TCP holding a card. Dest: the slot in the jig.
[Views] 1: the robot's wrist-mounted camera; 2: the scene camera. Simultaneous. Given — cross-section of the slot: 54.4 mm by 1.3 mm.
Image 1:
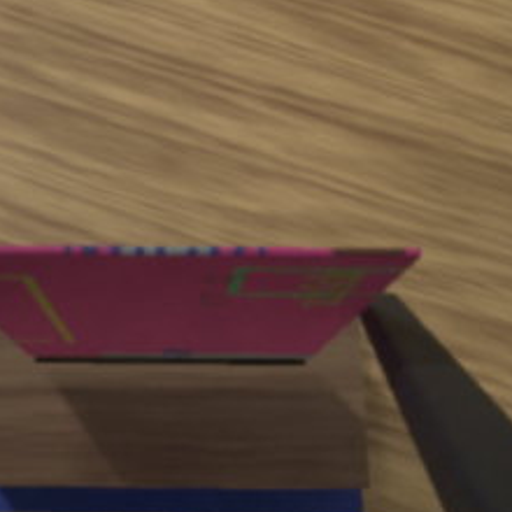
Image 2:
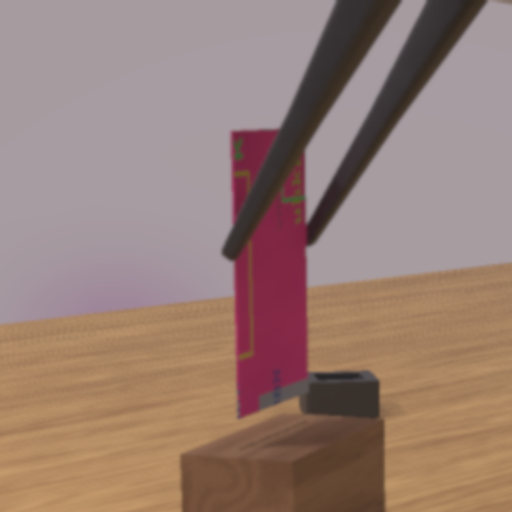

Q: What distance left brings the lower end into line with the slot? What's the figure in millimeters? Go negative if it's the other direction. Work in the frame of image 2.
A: 0.0

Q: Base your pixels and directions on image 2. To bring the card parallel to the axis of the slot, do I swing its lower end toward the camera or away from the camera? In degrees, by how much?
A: 0 degrees
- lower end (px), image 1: (170, 354)
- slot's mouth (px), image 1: (169, 360)
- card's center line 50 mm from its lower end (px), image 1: (169, 308)
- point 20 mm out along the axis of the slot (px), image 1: (170, 346)
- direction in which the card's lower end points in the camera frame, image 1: [0.01, 0.36, 0.93]
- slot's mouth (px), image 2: (275, 434)
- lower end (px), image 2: (274, 405)
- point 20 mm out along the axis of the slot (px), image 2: (273, 372)
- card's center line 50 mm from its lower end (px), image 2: (271, 247)
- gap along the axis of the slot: 9.5 mm
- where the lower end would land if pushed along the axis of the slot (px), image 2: (275, 434)
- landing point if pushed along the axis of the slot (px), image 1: (170, 360)

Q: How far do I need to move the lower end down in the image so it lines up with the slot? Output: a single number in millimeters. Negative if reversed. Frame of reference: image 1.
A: 0.0
